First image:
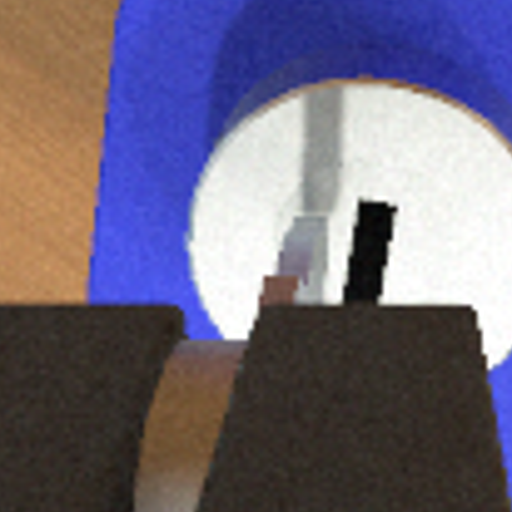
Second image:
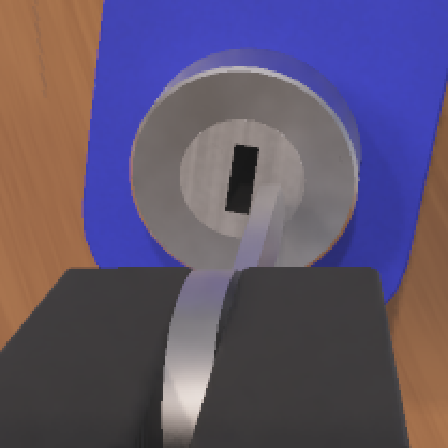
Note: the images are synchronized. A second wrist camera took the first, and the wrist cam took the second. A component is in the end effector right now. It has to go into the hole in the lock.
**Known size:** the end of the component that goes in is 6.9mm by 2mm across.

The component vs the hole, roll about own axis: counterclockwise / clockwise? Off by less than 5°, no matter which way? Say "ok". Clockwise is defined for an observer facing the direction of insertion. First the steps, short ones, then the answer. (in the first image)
Across its leading end, its midline runs from (296, 230) to (327, 230)
Matched to the hole, that would run from (296, 227) to (327, 233)
So it's rolled about 11° counterclockwise
Final answer: Counterclockwise

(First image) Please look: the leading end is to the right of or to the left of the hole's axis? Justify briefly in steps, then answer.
Leading end at (311, 230), hole at (369, 253)
Gap along the axis ≈ 1.7 mm
Pushed straight in, it lands at (314, 220)
Its miss has a component of 60.6 px left
Scale that way ≈ 15.56 px/mm
Offset = 60.6 / 15.56 = 3.9 mm
Final answer: Left

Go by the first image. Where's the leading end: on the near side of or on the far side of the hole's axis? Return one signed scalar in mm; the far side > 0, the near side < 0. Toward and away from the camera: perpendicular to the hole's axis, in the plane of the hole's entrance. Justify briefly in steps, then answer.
The first image: leading end at (311, 230), hole at (369, 253)
The second image: leading end at (274, 206), hole at (241, 179)
Let g be the gap along the axis, d the offset away from the first image's camera, and s the offset to the right in the first image
s ≈ -3.9 mm
In the first image it looks -0.8 mm out along the axis: 0.39 g + 0.92 d + 0.04 s = -0.8
In the second image it looks 1.4 mm out along the axis: 0.36 g - 0.92 d + 0.14 s = 1.4
Solving: g = 1.7 mm, d = -1.4 mm
Final answer: -1.4
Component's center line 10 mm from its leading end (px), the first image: (294, 294)
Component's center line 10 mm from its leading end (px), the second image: (263, 245)
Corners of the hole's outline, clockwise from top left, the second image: (234, 143), (259, 147), (249, 215), (224, 211)
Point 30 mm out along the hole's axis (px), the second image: (192, 311)
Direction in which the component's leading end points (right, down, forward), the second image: [0.00, -0.42, 0.91]
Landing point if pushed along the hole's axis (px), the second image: (276, 200)
